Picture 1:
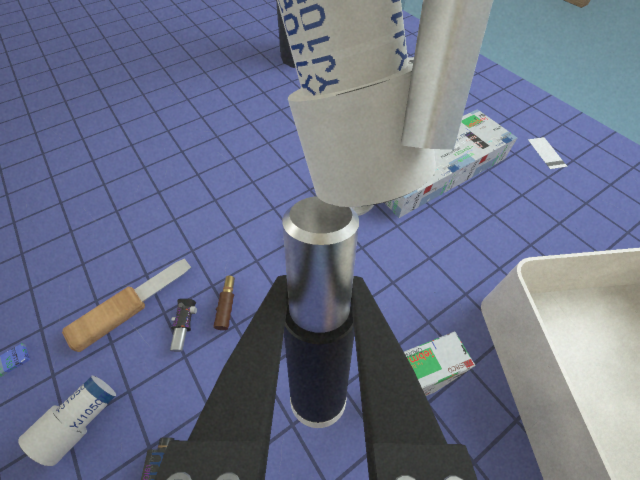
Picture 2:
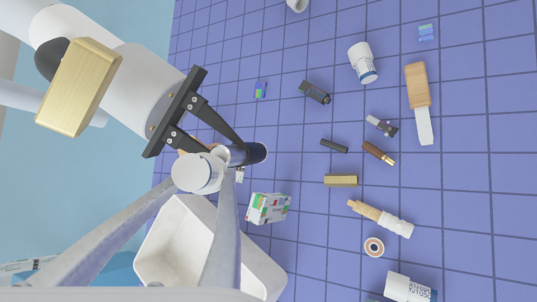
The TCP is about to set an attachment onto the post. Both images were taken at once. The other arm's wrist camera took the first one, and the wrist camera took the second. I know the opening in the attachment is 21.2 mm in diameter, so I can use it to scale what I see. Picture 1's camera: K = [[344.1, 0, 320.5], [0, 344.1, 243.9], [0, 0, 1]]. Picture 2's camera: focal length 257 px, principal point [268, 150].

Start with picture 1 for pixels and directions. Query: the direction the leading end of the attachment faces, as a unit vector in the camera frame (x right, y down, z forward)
[0.26, 0.81, 0.52]
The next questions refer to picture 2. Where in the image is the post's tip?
[218, 156]
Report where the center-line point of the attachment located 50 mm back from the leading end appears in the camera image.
[190, 172]
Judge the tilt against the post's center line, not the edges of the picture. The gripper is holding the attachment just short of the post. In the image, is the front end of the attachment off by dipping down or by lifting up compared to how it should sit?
down
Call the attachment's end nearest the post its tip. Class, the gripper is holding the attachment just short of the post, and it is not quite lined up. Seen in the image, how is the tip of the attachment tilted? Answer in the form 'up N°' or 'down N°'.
down 5°
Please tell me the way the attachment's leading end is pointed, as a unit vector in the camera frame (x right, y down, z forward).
[0.00, 0.11, 0.99]
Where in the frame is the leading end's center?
[209, 174]
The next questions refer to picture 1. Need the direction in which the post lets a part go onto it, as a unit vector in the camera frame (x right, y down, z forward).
[-0.01, 0.75, 0.66]
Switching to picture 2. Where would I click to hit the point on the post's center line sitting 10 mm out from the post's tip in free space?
[212, 157]
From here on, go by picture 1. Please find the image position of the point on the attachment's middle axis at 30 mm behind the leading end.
[346, 41]
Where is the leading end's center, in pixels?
[373, 177]
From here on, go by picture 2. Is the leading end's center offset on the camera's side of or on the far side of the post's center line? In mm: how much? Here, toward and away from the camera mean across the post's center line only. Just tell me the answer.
far side, 6 mm
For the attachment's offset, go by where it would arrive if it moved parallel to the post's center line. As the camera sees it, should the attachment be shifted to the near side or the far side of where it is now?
the near side
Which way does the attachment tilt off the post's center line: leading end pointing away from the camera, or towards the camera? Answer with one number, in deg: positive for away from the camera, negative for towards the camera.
17
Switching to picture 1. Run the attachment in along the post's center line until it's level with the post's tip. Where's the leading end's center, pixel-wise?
[370, 203]
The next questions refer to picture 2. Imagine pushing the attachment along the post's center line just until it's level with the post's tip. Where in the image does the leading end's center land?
[214, 173]
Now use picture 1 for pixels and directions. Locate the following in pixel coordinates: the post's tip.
[320, 213]
